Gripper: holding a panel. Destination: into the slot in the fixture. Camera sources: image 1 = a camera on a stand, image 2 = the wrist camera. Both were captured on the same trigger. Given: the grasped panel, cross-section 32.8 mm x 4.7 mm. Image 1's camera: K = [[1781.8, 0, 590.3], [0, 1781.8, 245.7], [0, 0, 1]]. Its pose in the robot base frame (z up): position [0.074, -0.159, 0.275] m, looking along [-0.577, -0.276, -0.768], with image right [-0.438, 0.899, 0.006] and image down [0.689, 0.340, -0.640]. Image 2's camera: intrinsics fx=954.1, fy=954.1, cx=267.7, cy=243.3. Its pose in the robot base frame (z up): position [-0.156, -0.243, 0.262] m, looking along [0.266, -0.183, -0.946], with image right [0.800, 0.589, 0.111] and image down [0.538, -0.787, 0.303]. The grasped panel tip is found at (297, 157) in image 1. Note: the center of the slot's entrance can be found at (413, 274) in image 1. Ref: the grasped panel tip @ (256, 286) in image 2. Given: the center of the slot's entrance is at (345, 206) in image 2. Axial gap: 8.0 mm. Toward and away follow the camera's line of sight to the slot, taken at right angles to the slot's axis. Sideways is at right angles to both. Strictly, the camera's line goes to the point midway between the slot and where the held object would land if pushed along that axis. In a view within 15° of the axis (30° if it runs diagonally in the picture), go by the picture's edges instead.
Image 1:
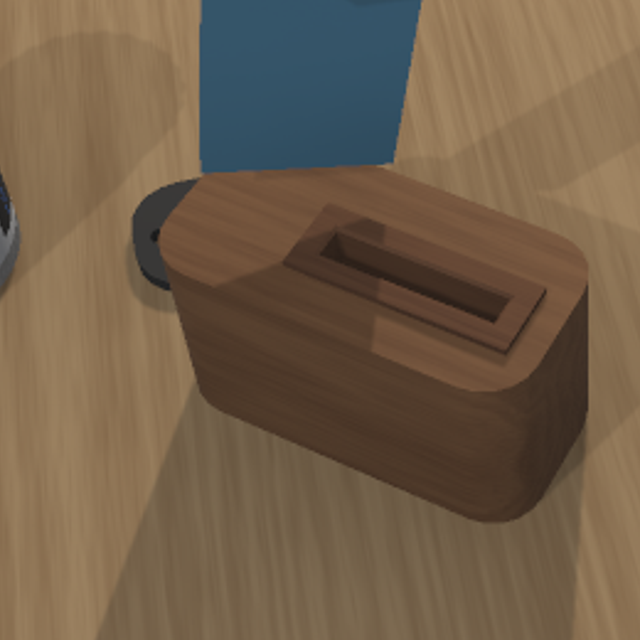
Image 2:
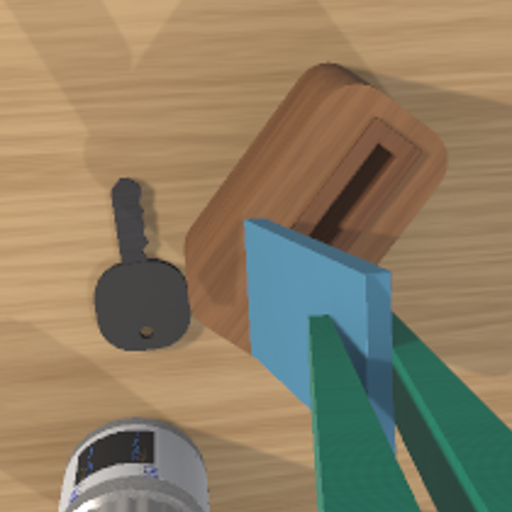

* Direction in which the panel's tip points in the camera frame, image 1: [-0.19, 0.51, 0.84]
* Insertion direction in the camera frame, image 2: [-0.11, -0.30, 0.95]
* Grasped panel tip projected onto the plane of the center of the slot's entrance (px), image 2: (253, 275)

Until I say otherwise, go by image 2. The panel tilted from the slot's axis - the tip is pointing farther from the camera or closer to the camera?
Farther
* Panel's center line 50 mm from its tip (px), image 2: (328, 334)
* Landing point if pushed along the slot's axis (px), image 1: (302, 188)
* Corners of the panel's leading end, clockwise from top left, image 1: (199, 150), (389, 142), (393, 164), (201, 174)

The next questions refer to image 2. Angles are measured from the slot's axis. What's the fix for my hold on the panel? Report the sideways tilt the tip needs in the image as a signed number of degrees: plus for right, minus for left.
13°

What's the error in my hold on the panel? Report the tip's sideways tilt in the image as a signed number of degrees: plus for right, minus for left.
-13°
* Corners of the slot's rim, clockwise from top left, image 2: (379, 144), (397, 157), (313, 266), (295, 254)

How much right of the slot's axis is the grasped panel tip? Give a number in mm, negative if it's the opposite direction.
-28
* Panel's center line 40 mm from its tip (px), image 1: (310, 14)

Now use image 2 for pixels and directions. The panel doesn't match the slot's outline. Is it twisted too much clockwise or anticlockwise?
anticlockwise

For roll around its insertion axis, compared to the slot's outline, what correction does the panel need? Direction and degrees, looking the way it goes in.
Clockwise 37°

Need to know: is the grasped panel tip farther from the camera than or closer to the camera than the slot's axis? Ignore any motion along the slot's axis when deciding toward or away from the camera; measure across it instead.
Farther

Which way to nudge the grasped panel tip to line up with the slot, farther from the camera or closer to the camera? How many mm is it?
Closer, 6 mm
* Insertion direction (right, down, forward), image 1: [-0.01, 0.64, 0.77]

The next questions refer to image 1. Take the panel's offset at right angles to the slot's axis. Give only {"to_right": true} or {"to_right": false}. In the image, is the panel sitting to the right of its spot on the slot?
{"to_right": false}

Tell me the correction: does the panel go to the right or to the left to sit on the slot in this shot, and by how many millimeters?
To the right, 17 millimeters
